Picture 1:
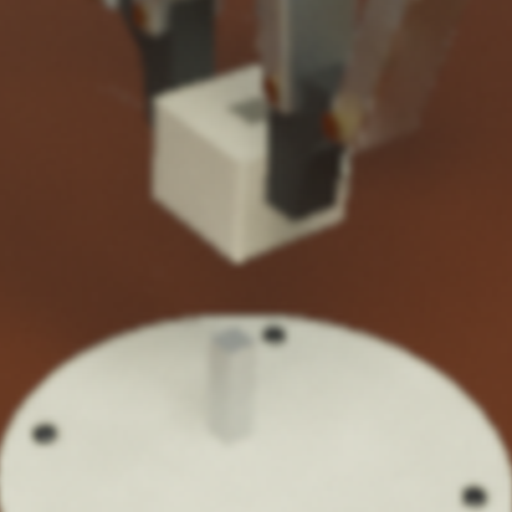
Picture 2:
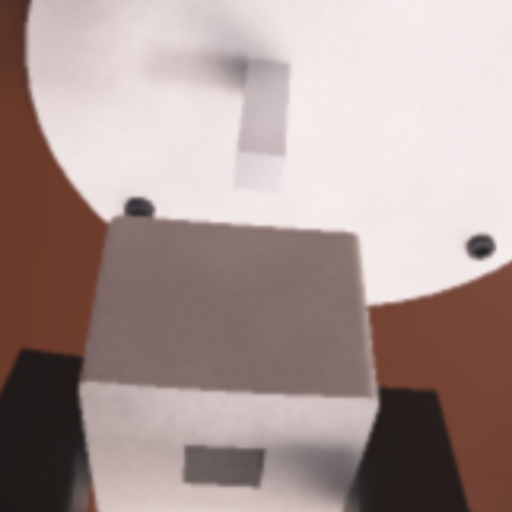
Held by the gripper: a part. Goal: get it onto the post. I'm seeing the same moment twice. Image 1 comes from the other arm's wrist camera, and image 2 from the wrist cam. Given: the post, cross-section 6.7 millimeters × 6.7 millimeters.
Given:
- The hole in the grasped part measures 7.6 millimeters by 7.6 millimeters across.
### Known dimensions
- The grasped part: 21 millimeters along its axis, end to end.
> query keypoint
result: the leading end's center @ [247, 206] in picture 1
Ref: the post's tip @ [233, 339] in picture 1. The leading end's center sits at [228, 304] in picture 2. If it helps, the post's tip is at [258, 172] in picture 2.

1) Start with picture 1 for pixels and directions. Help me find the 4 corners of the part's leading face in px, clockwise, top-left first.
[151, 195], [258, 156], [344, 219], [235, 262]
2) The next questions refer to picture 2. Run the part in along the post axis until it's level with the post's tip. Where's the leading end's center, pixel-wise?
[245, 148]
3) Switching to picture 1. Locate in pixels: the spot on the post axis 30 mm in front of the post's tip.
[237, 207]
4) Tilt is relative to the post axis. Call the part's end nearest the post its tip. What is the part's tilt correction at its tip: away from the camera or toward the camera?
The tip needs 2° toward the camera.
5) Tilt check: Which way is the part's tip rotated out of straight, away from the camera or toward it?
The tip is rotated 2° away from the camera.
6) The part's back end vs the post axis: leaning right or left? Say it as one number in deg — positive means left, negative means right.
-2
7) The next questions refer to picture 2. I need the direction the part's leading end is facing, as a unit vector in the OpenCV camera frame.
[-0.06, -0.62, 0.79]
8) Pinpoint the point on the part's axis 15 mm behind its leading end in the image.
[224, 418]
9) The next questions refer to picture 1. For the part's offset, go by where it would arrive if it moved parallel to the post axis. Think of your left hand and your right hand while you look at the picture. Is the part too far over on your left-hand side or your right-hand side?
It's too far over on the right-hand side.
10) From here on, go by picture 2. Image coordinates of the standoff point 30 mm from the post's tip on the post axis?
[243, 344]
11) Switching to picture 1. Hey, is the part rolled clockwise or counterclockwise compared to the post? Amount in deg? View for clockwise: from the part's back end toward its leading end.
0°
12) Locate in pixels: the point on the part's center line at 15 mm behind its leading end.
[252, 137]
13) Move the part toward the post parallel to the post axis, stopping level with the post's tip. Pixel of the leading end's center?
[242, 327]
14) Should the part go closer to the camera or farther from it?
Closer
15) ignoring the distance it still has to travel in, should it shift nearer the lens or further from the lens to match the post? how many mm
nearer the lens, 4.2 mm
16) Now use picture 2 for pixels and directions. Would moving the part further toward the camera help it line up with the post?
No
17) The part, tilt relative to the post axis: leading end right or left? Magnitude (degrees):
3° left
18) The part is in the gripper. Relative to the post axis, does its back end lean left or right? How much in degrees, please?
3° right
